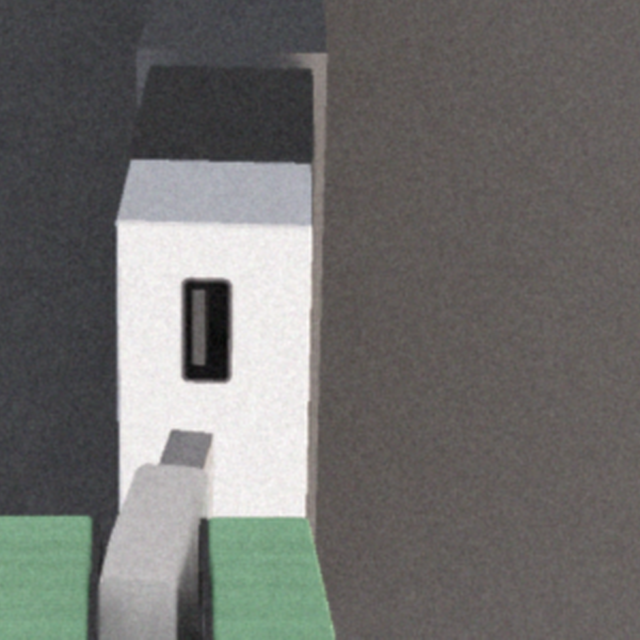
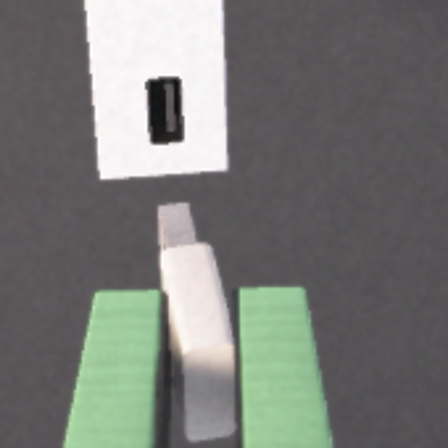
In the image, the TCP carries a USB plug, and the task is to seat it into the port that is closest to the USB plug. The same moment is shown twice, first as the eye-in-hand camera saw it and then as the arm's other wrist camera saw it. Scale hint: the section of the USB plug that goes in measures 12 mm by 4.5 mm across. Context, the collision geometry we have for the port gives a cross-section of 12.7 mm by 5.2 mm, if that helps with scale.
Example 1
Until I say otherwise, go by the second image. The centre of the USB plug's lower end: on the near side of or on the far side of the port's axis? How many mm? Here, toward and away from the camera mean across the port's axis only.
0.0 mm
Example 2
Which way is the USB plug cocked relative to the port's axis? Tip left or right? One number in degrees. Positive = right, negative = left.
-5
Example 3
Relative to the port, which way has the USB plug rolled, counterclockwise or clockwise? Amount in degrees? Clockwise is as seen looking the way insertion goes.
0°
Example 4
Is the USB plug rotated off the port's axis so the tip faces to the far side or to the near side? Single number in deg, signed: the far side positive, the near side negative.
-2
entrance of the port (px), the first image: (206, 330)
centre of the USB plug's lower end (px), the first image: (191, 484)
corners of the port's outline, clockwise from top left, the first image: (184, 280), (229, 281), (228, 380), (184, 379)
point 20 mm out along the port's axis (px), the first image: (197, 418)
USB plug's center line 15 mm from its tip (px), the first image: (166, 566)
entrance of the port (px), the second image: (165, 110)
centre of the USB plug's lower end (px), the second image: (174, 234)
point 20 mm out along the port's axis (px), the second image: (171, 182)
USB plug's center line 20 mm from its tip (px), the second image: (196, 334)
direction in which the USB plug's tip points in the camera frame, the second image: [-0.19, -0.47, 0.86]
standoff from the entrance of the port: 32.8 mm
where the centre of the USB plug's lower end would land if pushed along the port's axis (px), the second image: (164, 111)
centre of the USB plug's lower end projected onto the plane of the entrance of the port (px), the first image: (207, 331)
